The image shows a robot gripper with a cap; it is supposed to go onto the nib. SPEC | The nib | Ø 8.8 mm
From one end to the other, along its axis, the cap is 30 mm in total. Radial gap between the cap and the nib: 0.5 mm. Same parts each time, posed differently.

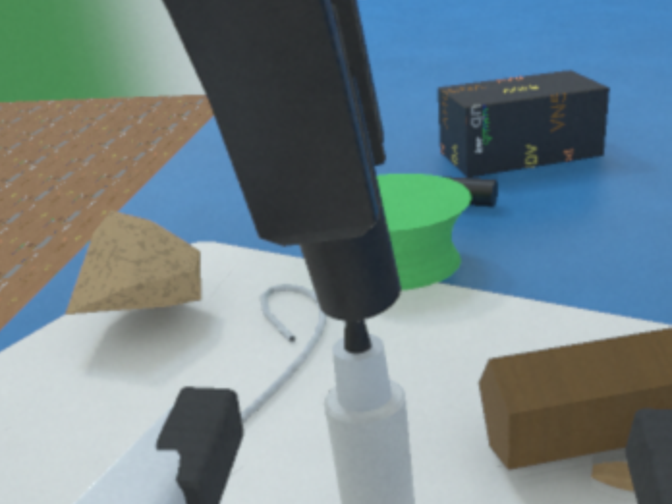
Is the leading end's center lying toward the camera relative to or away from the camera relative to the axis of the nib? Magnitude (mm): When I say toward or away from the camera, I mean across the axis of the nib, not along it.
Toward, 4.0 mm
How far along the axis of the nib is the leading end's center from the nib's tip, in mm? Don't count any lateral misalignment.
4.3 mm

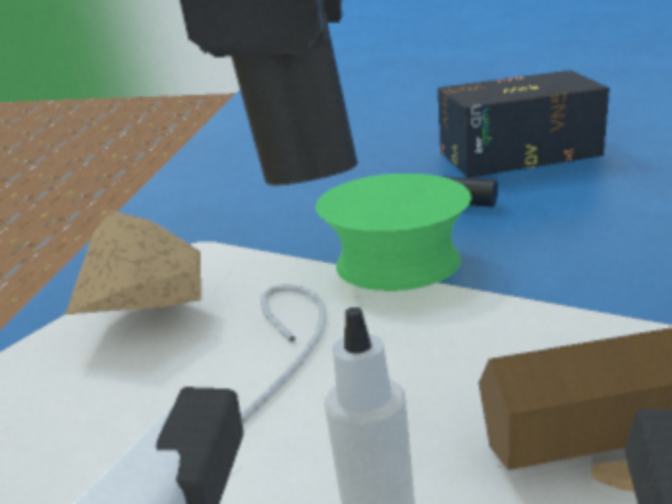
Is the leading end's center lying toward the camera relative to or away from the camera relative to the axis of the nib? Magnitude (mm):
Toward, 4.4 mm
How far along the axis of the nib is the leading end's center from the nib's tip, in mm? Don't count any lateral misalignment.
22.1 mm

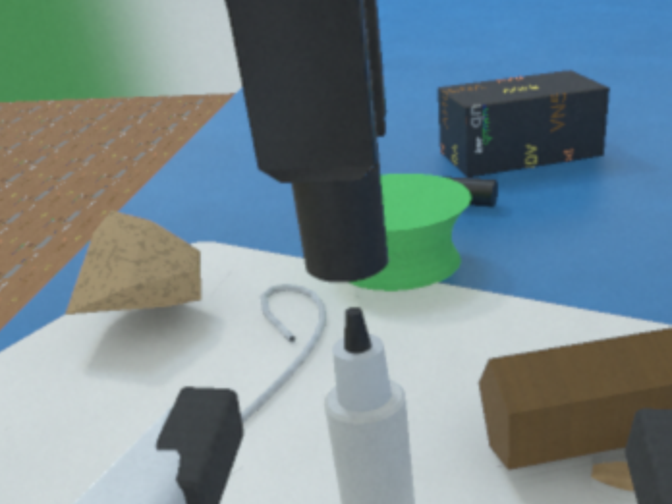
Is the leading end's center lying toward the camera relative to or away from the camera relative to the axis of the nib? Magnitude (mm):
0.0 mm
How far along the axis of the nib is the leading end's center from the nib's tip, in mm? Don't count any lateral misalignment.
7.4 mm

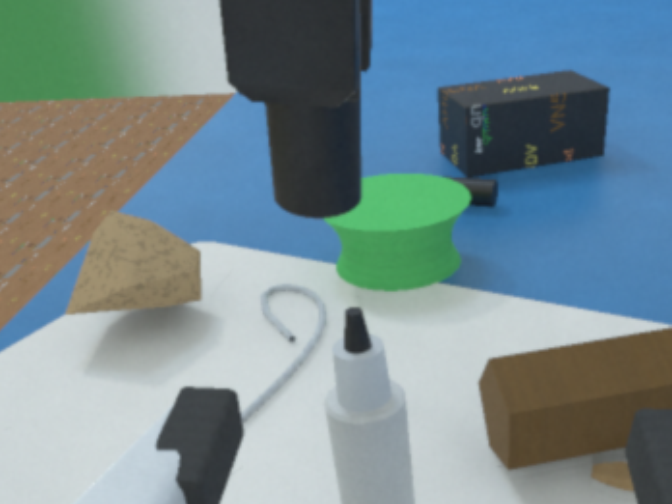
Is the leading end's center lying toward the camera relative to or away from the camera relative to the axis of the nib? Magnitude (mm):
Away, 2.4 mm
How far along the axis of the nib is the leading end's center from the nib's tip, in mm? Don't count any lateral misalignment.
16.7 mm

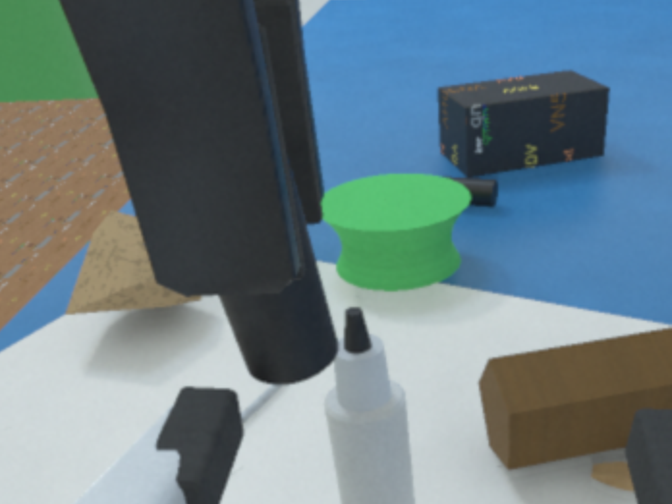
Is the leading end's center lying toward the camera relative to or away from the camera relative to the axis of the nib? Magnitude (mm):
Toward, 16.3 mm
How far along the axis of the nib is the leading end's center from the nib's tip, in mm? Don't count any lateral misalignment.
3.6 mm

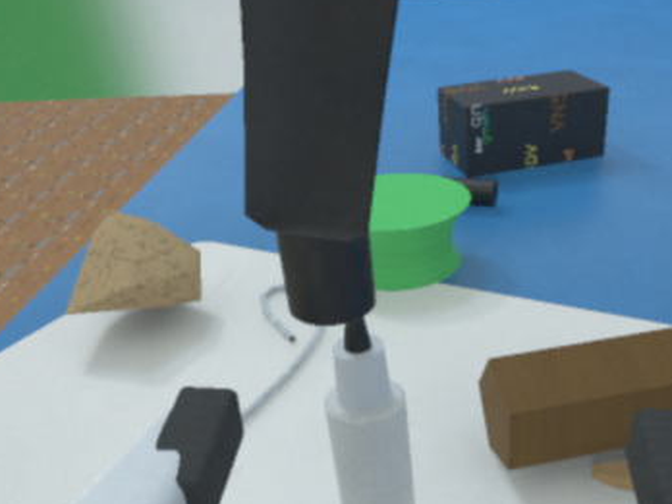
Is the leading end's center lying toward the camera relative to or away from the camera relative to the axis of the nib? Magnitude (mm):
Toward, 6.8 mm
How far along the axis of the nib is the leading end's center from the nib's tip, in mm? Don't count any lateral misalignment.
4.8 mm
